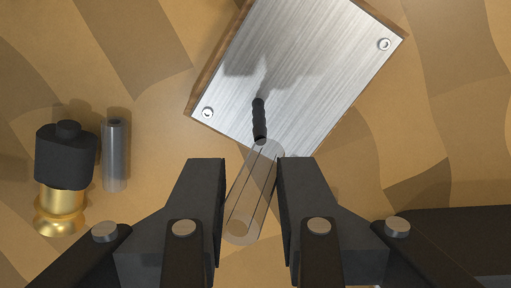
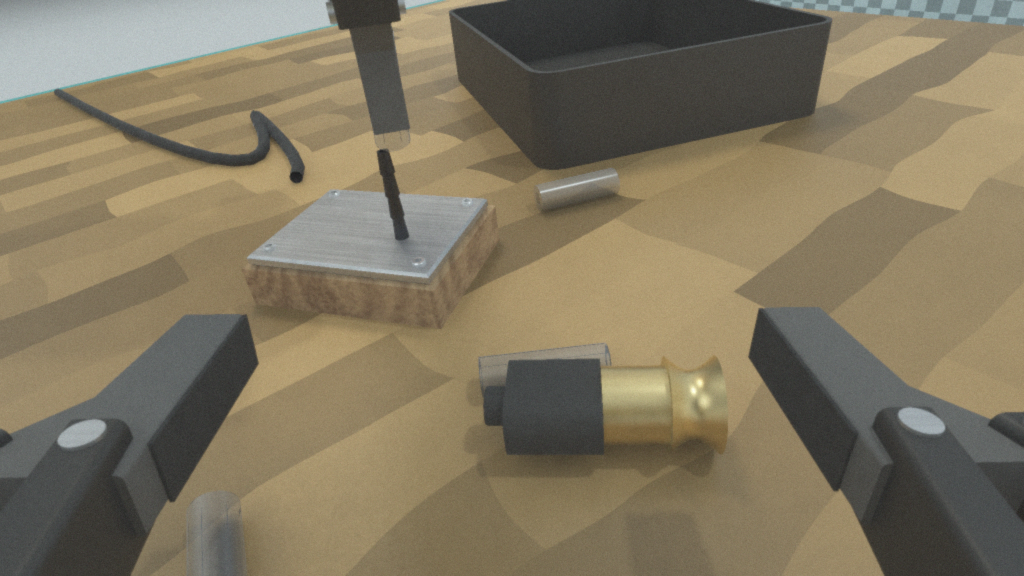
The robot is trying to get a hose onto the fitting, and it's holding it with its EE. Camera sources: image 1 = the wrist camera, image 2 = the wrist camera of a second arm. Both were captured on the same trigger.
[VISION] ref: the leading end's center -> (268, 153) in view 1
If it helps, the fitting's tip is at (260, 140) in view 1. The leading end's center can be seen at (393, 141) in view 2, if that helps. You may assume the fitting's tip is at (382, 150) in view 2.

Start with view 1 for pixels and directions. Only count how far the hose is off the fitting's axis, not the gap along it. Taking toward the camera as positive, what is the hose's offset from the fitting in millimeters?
-4 mm
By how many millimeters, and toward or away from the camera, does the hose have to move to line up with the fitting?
4 mm toward the camera.
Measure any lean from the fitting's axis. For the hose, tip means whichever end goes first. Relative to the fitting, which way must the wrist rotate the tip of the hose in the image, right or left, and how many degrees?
Left, 15 degrees
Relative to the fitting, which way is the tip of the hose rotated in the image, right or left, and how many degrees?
Right, 15 degrees
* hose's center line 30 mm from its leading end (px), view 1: (241, 217)
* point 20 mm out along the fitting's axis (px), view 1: (262, 176)
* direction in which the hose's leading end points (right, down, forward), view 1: [0.24, -0.48, 0.85]
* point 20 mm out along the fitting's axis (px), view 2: (367, 83)
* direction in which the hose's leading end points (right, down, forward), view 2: [0.01, 0.66, 0.75]
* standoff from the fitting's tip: 0.1 cm
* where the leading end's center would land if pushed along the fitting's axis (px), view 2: (394, 146)
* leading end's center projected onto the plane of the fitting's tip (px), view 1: (267, 150)
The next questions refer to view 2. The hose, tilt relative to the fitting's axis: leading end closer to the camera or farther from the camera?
farther
